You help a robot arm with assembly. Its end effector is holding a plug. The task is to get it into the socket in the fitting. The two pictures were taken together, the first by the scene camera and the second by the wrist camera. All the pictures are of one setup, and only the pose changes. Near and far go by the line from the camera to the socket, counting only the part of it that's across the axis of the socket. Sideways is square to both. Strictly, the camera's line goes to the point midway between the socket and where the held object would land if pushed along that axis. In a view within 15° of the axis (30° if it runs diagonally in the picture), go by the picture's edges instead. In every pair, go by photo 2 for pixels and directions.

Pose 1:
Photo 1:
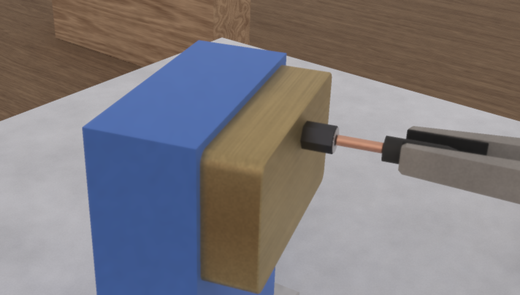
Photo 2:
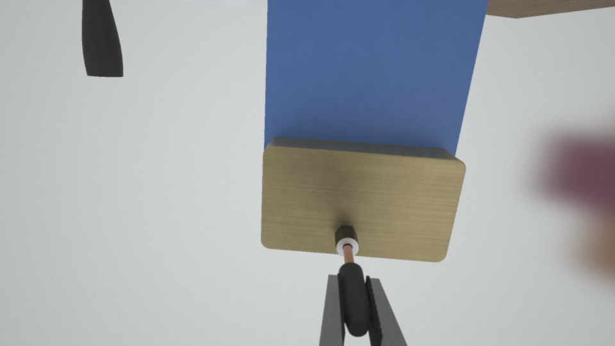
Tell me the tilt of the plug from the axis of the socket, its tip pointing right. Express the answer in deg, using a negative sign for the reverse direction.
0
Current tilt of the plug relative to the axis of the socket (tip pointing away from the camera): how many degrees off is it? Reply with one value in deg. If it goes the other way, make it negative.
0
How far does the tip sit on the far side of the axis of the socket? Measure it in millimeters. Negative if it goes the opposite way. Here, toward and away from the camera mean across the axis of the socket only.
0.2
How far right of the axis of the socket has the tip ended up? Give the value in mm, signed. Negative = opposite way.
-0.1

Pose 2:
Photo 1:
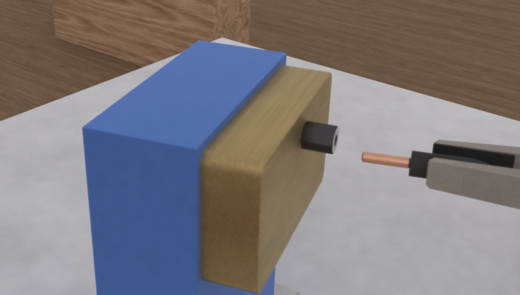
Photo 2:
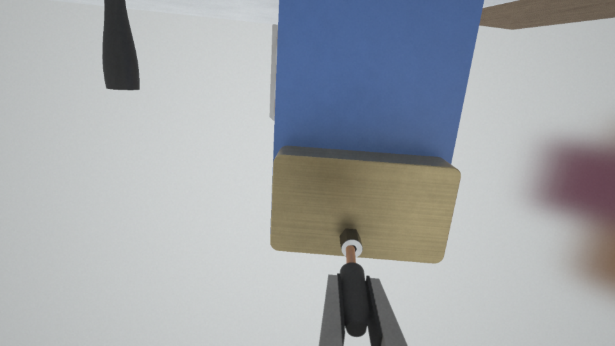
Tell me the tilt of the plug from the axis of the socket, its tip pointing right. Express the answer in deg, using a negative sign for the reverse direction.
2
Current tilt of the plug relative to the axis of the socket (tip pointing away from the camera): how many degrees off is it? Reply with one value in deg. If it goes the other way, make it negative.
-1
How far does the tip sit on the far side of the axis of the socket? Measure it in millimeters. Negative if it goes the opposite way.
-6.3
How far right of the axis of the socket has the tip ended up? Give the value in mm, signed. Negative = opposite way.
-0.8

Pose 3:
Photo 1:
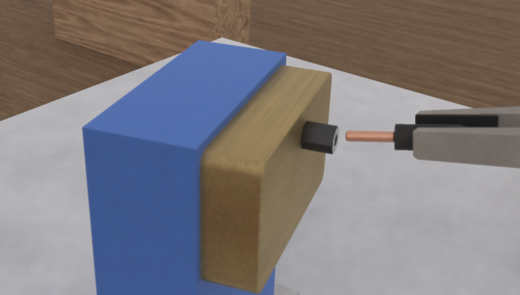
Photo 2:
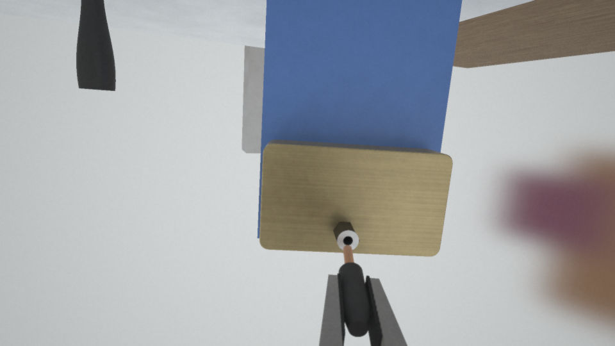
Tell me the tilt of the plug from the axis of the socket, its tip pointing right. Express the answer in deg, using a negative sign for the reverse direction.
7
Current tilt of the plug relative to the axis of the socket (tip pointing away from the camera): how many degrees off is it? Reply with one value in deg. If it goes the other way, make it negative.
-5
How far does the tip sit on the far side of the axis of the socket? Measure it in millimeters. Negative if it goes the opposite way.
1.7
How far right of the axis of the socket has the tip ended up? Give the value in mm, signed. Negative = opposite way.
-1.5

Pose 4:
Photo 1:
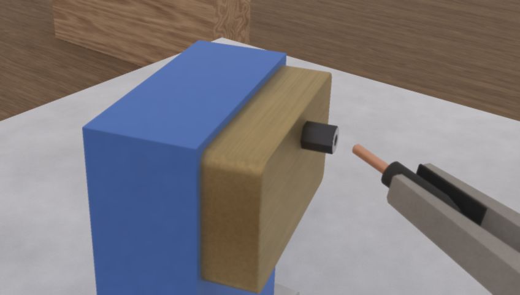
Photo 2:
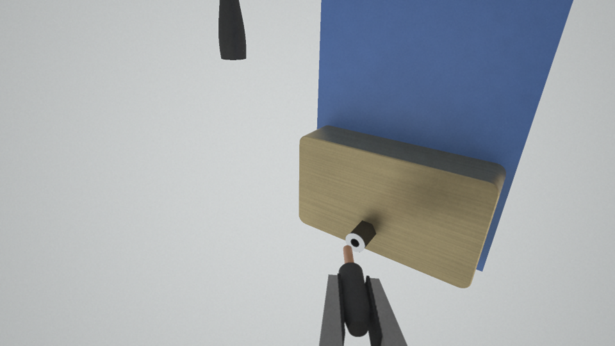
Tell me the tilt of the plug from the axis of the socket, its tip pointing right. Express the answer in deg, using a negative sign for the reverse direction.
-23
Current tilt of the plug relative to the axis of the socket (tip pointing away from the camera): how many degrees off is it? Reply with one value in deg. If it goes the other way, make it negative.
23
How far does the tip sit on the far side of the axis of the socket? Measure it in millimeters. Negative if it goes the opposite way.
-1.5

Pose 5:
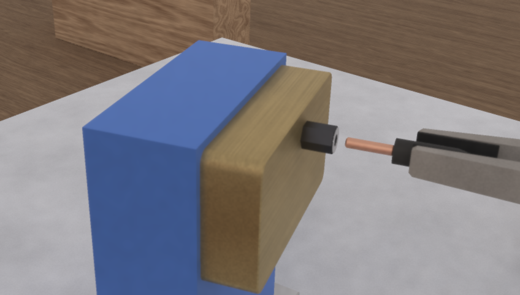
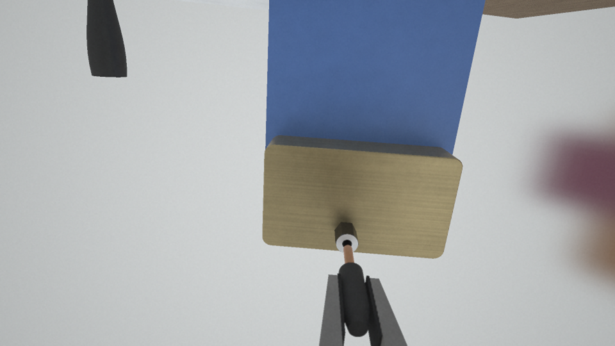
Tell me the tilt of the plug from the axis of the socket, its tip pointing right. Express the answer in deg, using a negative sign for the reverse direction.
0
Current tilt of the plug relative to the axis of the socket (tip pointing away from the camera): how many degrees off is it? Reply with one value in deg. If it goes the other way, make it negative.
0
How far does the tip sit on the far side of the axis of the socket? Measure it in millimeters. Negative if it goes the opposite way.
0.0
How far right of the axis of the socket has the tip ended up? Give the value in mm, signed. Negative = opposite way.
0.0
